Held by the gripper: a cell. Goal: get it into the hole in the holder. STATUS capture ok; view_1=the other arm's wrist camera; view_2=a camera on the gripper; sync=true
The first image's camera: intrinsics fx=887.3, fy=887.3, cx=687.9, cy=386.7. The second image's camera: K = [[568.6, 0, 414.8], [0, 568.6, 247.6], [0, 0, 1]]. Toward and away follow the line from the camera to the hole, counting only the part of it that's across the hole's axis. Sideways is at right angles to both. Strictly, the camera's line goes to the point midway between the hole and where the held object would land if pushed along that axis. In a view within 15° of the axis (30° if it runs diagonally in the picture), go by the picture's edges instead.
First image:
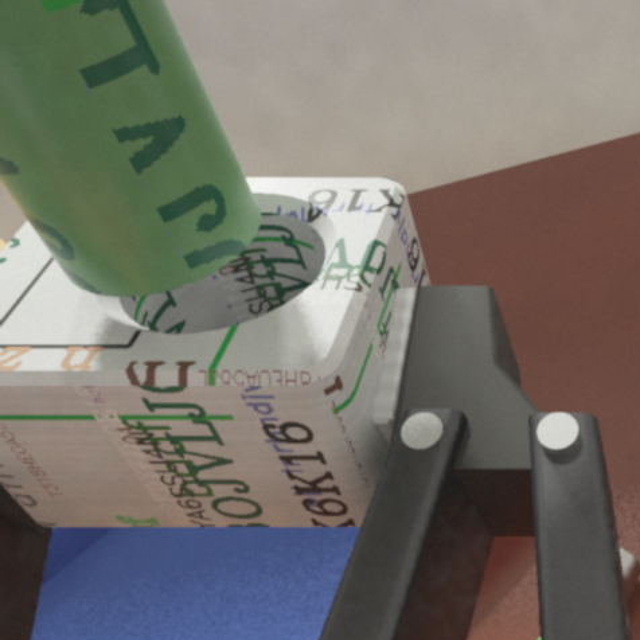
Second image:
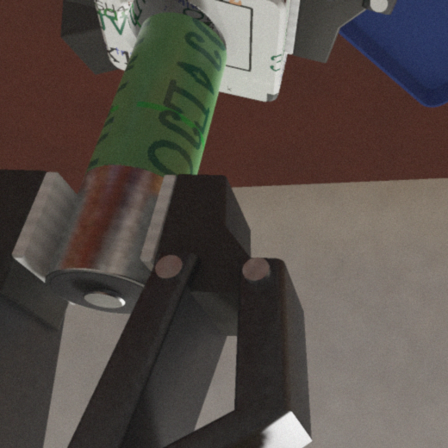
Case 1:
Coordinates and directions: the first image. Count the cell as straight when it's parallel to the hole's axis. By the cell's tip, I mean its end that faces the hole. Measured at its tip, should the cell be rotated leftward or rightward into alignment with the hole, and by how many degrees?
Leftward, 1.6°
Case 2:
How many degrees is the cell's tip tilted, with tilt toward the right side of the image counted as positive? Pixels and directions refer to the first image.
1.6°
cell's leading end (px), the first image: (165, 238)
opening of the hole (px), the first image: (219, 257)
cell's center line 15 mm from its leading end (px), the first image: (98, 119)
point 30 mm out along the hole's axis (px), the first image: (97, 1)
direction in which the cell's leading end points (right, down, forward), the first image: [0.03, 0.68, 0.73]
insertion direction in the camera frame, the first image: [0.00, 0.69, 0.72]
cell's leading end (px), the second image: (184, 46)
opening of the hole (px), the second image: (173, 37)
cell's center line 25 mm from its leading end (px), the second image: (161, 120)
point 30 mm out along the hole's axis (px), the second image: (140, 124)
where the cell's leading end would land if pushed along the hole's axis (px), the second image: (188, 35)
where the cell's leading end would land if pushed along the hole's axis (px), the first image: (180, 266)
